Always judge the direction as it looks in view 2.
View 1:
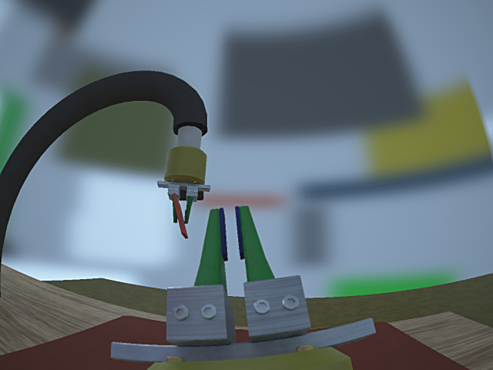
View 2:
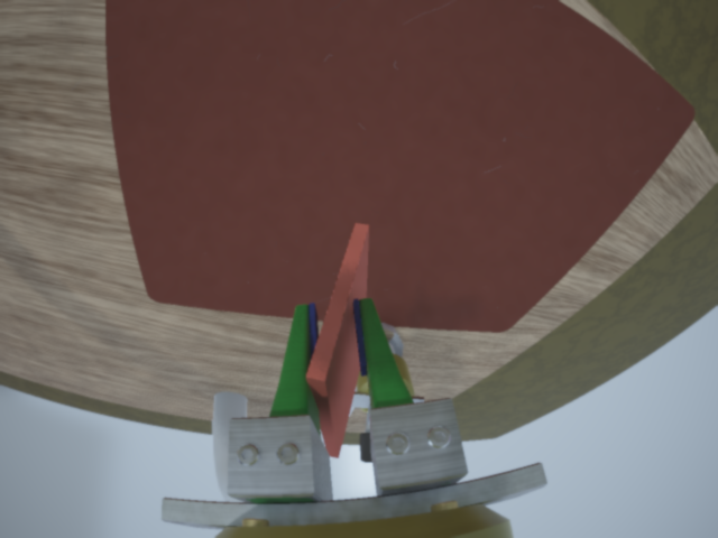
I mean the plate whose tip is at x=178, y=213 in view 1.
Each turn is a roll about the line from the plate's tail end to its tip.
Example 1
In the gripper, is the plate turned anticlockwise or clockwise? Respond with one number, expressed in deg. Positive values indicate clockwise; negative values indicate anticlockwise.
18
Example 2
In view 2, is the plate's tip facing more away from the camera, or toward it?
Away
